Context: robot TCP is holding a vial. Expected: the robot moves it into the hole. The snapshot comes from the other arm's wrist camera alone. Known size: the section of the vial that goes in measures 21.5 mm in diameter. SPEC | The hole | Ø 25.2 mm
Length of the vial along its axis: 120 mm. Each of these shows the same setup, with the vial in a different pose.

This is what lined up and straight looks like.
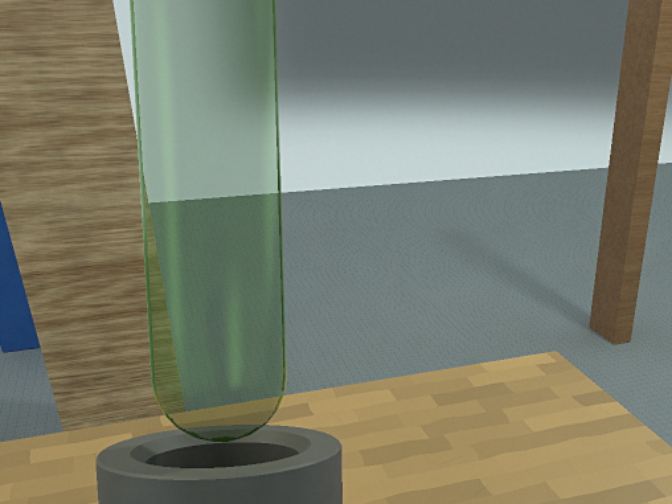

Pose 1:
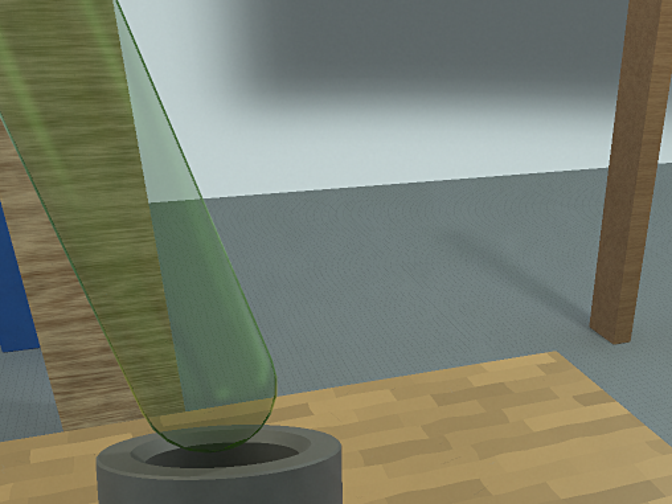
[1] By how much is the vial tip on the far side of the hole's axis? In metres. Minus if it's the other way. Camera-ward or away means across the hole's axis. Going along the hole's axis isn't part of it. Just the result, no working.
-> -0.0059
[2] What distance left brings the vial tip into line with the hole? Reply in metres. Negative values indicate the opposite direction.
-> 0.0019
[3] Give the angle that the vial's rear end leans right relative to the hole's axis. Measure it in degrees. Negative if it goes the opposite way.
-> -21
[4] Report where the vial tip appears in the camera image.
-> [235, 444]
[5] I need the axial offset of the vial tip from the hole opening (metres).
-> 0.0015 m

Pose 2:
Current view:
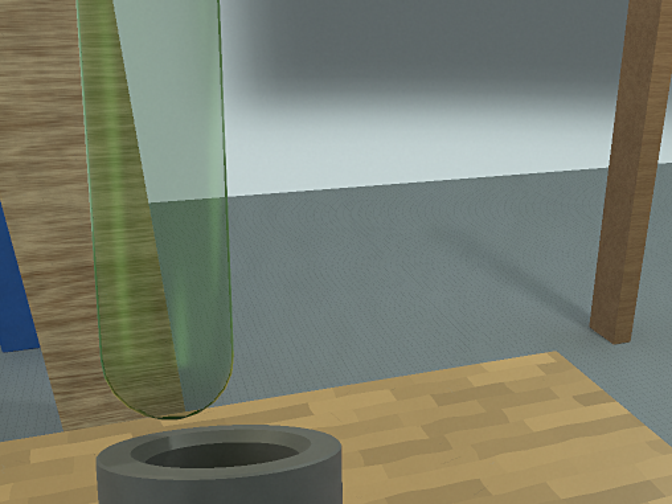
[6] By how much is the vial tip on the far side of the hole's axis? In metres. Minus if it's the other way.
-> 0.0071
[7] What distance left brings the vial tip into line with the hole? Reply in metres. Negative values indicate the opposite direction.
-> -0.0081
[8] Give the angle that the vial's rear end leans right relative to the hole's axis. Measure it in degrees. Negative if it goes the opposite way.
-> 0
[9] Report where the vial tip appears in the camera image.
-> [172, 418]
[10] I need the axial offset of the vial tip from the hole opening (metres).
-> 0.0041 m

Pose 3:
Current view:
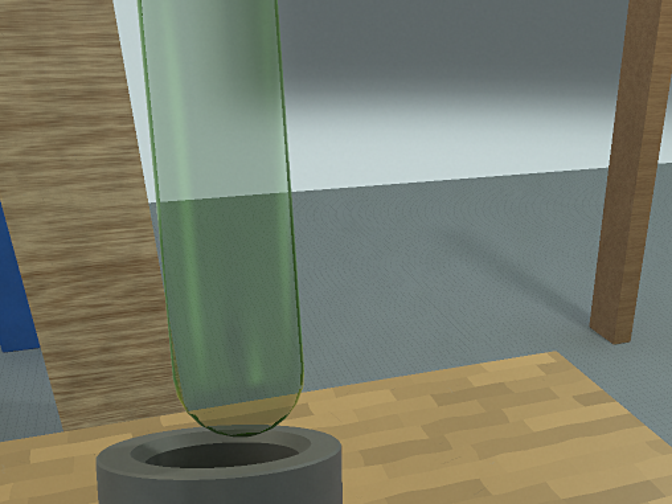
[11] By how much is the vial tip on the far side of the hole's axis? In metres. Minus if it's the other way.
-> 0.0014
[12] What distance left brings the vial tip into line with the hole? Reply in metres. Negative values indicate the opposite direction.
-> 0.0036
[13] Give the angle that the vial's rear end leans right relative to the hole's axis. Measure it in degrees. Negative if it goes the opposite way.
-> -2
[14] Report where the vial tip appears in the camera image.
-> [245, 435]
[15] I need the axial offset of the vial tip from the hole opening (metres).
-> 0.0015 m

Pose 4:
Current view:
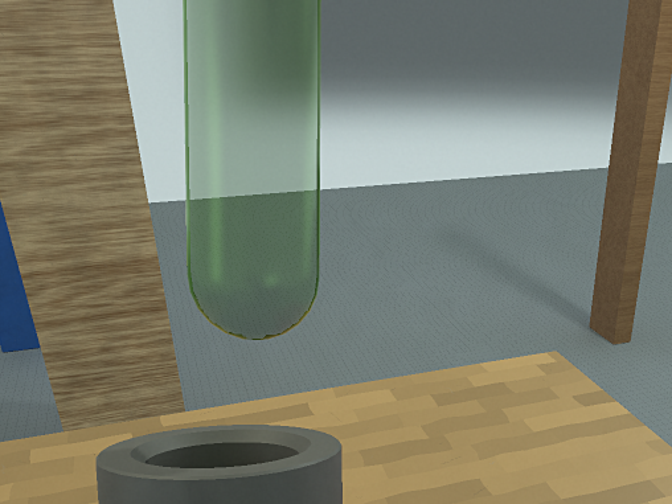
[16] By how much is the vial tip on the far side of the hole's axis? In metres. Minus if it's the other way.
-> 0.0019
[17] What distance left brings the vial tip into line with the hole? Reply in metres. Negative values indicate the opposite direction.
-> 0.0058
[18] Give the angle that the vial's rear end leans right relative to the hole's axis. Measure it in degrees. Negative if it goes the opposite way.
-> 2
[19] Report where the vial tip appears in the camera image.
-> [255, 339]
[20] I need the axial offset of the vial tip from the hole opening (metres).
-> 0.0179 m
